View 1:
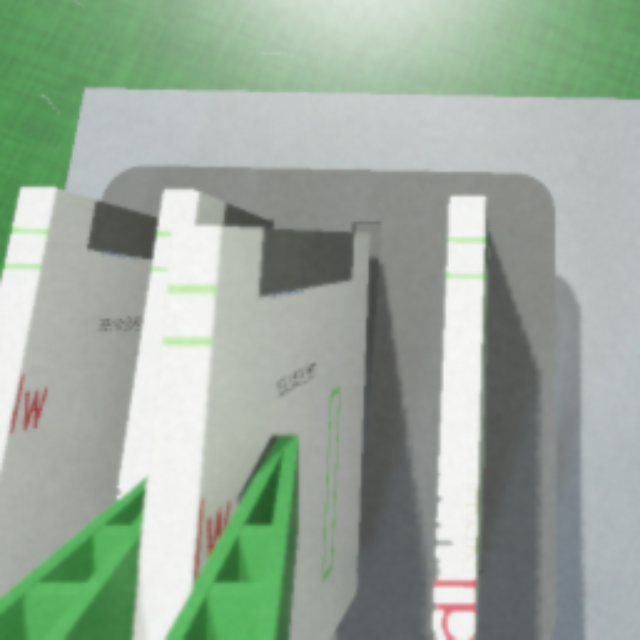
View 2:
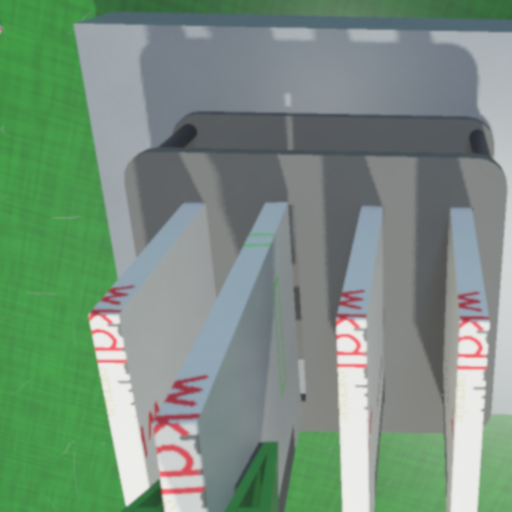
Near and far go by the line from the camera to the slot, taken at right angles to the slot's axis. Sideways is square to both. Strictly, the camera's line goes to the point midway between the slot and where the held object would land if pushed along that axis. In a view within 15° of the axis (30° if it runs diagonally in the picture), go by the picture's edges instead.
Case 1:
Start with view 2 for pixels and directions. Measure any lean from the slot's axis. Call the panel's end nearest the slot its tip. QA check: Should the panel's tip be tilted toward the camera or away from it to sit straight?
The tip should be tilted 6° toward the camera.
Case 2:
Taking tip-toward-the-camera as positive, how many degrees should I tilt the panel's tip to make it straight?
6 degrees
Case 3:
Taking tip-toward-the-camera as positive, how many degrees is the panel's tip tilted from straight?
-6 degrees
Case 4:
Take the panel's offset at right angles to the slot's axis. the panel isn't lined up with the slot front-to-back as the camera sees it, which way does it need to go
back, away from the camera
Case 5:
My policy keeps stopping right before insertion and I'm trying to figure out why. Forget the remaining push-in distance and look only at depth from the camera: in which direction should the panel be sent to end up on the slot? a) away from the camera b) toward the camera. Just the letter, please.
a
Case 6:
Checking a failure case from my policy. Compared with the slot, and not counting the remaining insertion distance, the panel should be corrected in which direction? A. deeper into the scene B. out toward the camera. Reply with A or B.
A
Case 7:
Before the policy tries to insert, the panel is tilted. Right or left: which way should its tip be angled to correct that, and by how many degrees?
Right, 2 degrees
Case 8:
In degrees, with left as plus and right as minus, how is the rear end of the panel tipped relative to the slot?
-2°
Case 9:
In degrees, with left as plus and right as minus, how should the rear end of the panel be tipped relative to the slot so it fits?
+2°
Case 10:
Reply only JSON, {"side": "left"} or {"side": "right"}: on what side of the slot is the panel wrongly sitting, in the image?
{"side": "left"}
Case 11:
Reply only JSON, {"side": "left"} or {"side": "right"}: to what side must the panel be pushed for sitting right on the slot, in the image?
{"side": "right"}
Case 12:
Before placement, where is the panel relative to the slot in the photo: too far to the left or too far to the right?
It's too far to the left.
